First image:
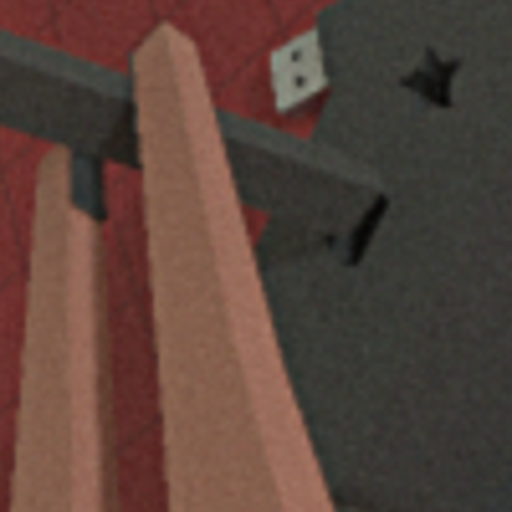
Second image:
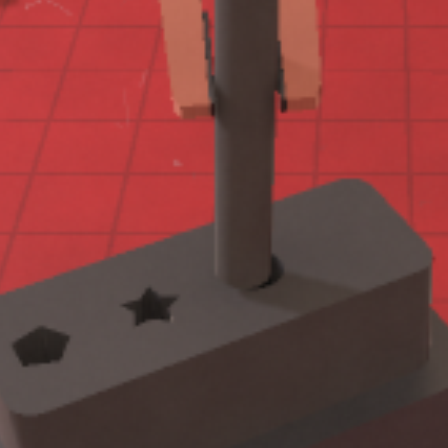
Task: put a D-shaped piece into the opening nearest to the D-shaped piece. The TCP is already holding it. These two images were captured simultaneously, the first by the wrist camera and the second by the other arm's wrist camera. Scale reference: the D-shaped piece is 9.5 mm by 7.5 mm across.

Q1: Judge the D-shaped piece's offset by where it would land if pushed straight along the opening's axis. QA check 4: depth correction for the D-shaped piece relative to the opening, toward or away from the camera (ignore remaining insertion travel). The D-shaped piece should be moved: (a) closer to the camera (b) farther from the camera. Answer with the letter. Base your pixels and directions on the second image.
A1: b

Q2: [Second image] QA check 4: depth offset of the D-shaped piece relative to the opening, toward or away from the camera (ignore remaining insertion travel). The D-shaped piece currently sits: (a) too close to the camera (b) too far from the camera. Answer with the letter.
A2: a

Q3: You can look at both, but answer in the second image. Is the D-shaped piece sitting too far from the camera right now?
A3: No

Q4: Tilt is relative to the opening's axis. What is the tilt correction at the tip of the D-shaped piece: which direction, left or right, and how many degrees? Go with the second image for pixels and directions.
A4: Right, 4.5°

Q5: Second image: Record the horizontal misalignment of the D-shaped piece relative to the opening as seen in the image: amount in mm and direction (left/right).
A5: 2.0 mm left

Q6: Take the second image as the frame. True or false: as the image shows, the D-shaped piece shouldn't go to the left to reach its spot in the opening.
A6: True

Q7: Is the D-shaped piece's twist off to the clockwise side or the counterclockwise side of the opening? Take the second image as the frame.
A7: clockwise
